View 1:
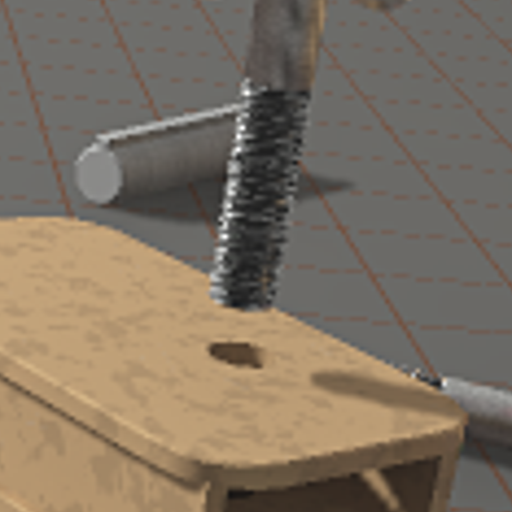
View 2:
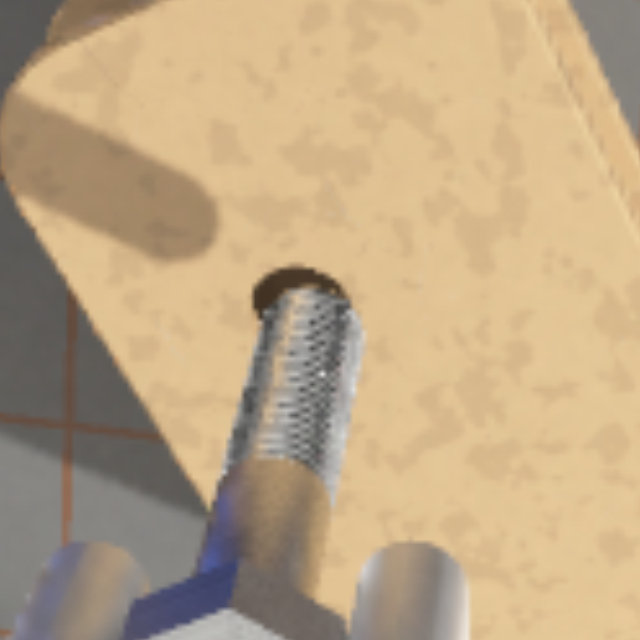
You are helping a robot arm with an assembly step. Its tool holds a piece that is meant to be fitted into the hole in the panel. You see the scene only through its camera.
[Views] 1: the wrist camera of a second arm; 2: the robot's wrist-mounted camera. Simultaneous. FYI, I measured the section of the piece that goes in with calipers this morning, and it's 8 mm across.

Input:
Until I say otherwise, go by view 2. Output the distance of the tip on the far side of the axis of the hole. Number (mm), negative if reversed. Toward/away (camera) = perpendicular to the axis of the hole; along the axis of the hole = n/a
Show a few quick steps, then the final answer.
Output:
View 2: tip at (313, 332), hole at (300, 314)
View 1: tip at (241, 301), hole at (242, 354)
Let g be the gap along the axis, d the offset away from view 2's camera, and s the offset to the right in view 2
s ≈ 1.3 mm
In view 2 it looks 1.0 mm out along the axis: 0.45 g + 0.89 d - 0.01 s = 1.0
In view 1 it looks 6.0 mm out along the axis: 0.94 g + 0.33 d - 0.03 s = 6.0
Solving: g = 7.3 mm, d = -2.6 mm
Final answer: -2.6
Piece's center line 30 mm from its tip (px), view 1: (284, 42)
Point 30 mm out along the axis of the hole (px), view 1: (285, 103)
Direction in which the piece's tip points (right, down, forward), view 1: [-0.11, 0.89, 0.43]
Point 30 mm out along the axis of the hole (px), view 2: (250, 510)
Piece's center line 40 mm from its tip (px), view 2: (245, 626)
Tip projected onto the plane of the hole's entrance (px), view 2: (323, 290)
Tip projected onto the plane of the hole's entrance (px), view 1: (231, 360)
